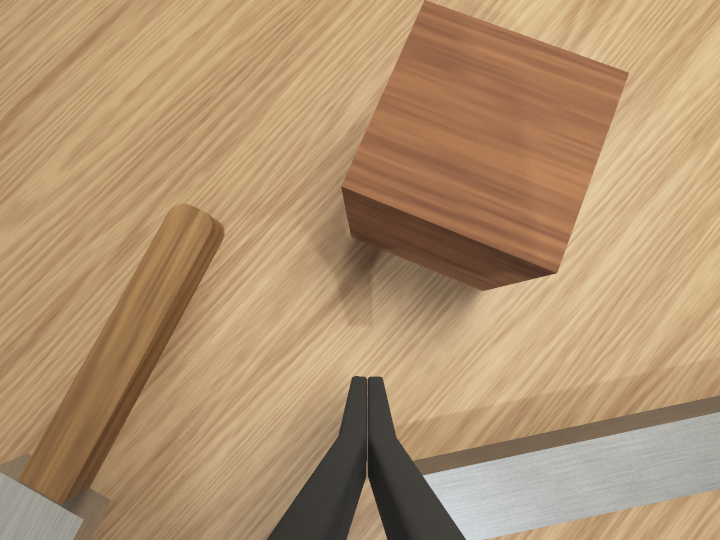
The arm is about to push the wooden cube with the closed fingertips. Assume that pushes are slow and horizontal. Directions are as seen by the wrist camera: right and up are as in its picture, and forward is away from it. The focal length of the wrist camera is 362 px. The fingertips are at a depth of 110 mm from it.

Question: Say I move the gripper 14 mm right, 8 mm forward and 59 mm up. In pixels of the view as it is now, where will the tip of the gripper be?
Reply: (411, 206)

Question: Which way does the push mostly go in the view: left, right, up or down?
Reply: up

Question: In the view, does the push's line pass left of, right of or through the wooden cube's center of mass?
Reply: Left of it

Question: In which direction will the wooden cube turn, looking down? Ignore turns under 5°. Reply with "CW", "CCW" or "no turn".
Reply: CW

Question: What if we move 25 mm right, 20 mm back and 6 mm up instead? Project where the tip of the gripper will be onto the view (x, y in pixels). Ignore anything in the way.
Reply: (471, 400)
